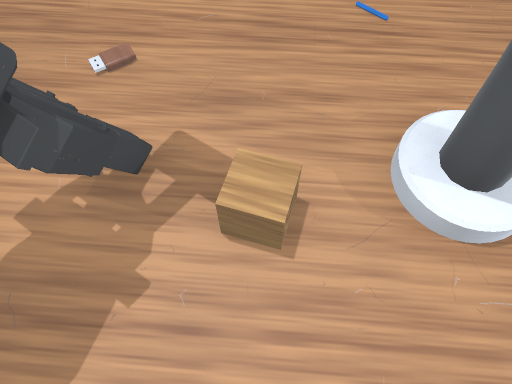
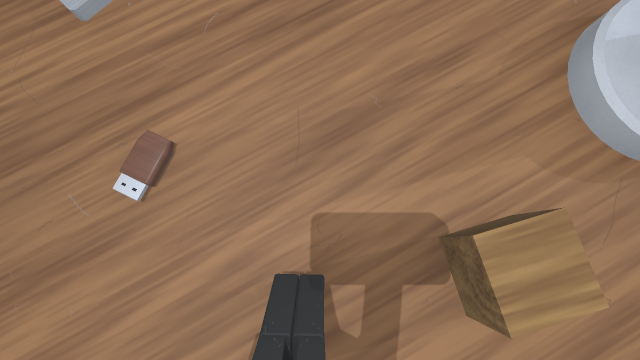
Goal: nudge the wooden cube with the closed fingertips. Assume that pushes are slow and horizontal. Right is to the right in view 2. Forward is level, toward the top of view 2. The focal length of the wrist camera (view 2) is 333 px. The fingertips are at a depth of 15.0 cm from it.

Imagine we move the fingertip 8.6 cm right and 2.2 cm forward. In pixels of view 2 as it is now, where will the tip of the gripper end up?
[487, 243]

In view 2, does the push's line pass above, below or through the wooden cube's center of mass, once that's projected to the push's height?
Above it

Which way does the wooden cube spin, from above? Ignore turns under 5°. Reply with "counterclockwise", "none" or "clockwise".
clockwise
